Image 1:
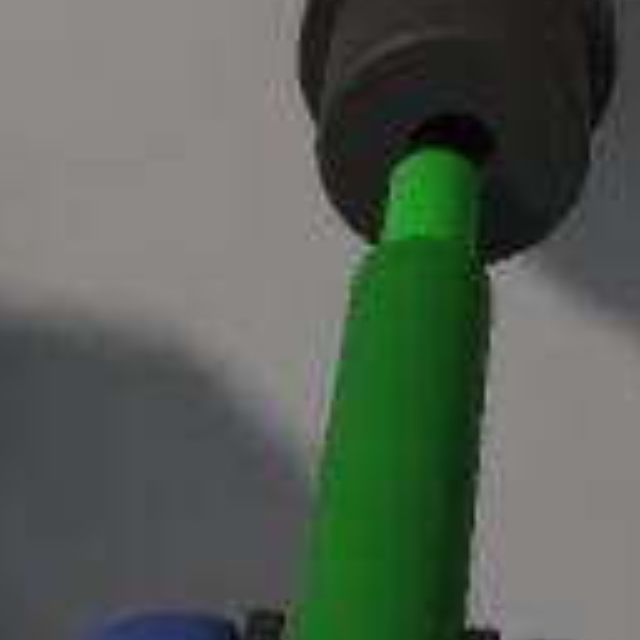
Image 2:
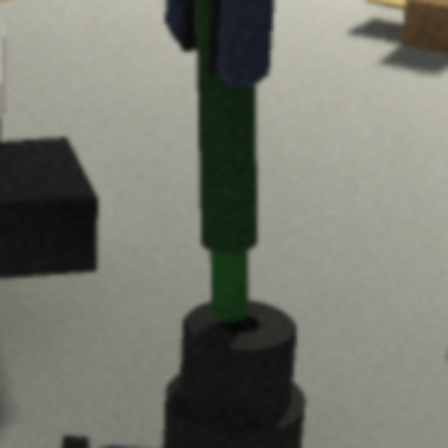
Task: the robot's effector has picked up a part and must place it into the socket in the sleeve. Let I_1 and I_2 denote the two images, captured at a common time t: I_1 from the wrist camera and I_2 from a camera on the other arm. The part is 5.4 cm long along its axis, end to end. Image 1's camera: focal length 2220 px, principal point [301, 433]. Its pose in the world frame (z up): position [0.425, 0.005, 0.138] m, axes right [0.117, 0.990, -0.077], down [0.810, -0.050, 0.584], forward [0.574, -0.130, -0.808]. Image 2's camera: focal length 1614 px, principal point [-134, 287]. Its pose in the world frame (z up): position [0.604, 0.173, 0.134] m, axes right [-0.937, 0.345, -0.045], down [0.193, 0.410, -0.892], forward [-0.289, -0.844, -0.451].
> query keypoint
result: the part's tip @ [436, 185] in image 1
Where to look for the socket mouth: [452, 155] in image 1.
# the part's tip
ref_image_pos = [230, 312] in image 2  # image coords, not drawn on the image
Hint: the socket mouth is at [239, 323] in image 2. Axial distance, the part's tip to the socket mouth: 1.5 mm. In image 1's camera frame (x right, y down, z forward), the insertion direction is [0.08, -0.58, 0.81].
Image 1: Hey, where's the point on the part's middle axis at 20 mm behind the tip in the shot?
[409, 395]
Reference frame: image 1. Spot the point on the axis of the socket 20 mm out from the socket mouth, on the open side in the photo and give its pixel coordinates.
[443, 343]
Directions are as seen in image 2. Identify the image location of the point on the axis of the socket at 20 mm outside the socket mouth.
[248, 194]
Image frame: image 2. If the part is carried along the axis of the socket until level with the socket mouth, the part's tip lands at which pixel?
[229, 322]
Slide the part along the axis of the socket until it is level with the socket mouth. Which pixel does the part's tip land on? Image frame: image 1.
[436, 173]
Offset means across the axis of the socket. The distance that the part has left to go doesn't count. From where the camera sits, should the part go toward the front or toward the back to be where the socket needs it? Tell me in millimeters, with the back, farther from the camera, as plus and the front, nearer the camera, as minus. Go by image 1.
-1.2 mm
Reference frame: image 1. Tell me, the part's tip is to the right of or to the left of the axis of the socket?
left
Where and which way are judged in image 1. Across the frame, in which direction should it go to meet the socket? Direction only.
right
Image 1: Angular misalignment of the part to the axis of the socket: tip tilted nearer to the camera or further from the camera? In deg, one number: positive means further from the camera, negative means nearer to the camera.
-3
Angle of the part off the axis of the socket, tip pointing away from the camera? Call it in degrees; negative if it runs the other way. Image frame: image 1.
-3
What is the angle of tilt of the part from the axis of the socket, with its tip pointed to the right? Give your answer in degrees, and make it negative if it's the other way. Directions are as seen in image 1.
2
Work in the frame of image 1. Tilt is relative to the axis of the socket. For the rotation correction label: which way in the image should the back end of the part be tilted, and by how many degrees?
Right, 2°
